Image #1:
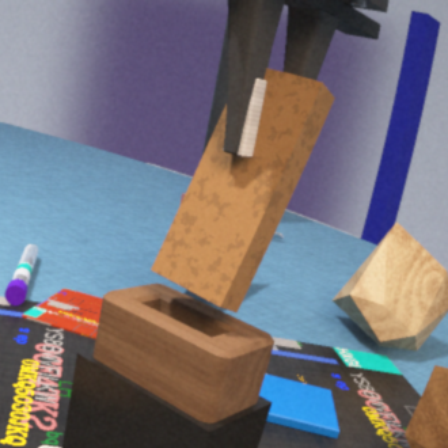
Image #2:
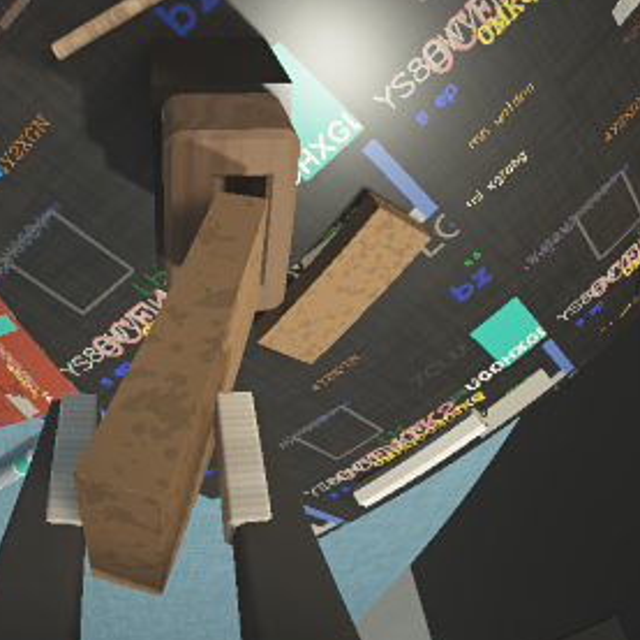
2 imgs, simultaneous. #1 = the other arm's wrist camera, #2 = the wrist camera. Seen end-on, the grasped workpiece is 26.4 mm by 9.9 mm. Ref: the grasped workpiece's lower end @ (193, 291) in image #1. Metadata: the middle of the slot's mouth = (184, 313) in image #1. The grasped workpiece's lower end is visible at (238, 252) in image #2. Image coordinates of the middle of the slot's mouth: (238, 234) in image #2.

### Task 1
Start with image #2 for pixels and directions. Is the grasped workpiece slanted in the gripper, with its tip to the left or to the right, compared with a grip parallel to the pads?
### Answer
right

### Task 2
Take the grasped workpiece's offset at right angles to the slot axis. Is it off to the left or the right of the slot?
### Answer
left

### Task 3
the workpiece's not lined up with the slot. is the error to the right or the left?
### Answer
to the left

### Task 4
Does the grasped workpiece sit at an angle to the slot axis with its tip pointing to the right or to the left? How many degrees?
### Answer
right, 17 degrees

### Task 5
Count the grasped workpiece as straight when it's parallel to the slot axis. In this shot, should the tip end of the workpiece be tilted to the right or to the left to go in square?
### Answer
It should be tilted to the left.

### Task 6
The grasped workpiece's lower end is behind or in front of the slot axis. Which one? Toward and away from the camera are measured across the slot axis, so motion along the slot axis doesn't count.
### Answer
in front

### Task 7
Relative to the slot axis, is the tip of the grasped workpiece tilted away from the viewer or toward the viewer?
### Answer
away

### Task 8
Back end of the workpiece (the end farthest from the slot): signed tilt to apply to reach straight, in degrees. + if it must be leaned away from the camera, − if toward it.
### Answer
7°

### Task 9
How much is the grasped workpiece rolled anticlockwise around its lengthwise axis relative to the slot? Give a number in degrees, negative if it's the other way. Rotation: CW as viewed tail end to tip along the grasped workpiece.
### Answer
-1

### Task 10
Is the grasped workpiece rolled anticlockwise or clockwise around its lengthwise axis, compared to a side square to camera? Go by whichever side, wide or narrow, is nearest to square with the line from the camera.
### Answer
anticlockwise
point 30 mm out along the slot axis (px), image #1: (205, 213)
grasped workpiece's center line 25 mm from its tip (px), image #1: (230, 211)
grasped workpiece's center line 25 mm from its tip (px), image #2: (209, 329)
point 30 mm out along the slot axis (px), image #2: (259, 332)
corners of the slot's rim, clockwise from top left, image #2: (215, 179), (268, 178), (259, 282), (212, 285)
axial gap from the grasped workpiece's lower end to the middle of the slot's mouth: 7.1 mm
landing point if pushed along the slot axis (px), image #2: (234, 232)
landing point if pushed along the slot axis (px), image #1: (188, 314)
